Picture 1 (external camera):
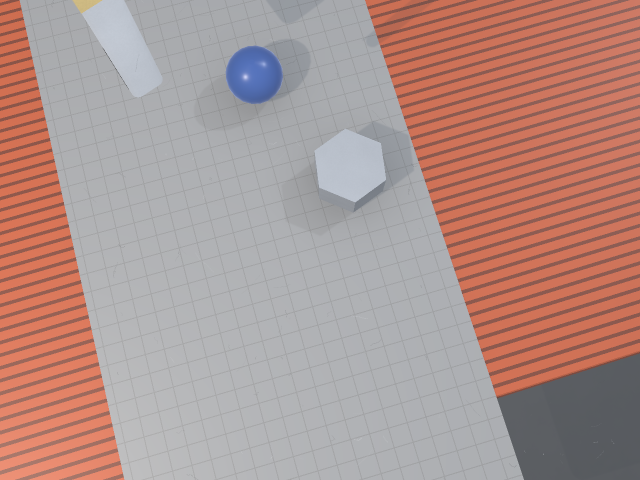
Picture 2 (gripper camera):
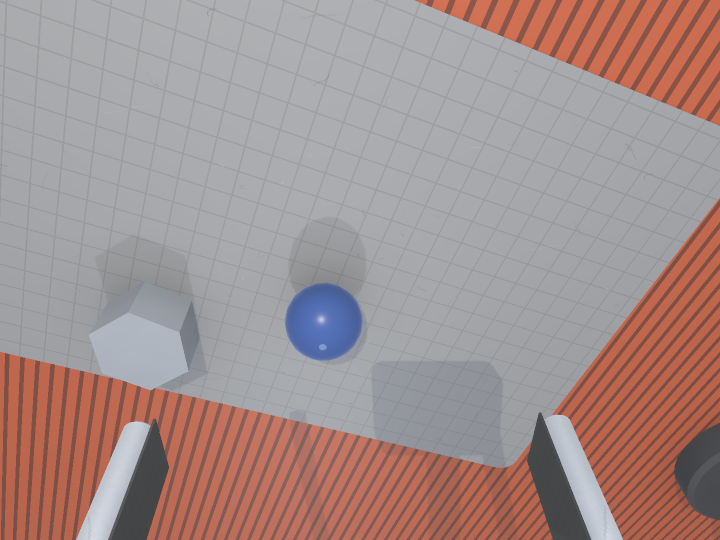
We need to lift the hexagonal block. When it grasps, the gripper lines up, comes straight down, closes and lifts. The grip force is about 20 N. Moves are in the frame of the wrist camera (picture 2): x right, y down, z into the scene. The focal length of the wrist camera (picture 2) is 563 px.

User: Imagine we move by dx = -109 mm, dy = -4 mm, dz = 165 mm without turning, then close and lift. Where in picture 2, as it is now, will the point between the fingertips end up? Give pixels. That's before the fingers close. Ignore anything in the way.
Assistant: (148, 339)

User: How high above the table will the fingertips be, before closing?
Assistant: 16 mm

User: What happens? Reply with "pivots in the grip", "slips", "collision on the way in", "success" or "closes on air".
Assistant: success
